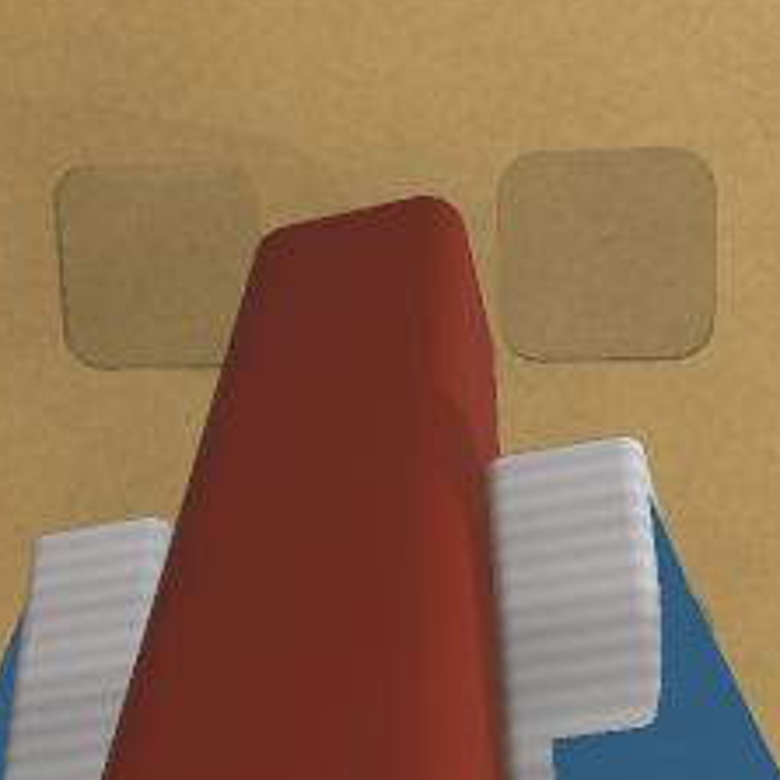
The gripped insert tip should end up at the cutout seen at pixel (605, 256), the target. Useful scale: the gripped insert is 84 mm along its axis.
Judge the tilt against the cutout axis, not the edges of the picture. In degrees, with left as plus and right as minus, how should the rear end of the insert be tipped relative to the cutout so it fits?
+4°

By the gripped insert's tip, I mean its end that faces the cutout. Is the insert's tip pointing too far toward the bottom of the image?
No

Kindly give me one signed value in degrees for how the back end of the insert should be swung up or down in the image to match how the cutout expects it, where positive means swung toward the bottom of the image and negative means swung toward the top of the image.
-12°

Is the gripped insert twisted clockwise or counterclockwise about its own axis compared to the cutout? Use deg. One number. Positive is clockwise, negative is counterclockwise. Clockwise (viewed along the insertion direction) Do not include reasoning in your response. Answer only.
-11

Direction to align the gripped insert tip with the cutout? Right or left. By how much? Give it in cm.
1.71 cm right

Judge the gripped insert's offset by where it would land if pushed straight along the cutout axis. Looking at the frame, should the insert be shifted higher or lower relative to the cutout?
Higher

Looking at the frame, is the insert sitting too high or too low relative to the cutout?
Too low
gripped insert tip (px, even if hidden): (375, 307)
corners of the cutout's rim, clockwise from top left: (495, 152), (715, 145), (714, 360), (500, 363)
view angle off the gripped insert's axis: 22°
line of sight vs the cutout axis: 8°
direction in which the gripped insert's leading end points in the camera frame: [0.05, -0.43, 0.90]

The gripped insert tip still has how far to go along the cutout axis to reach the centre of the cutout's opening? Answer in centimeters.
Can't tell exactly from nearly end-on: roughly 0.00 to 1.30 cm. A look from the side would help.
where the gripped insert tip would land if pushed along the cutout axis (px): (382, 296)
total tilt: 12°
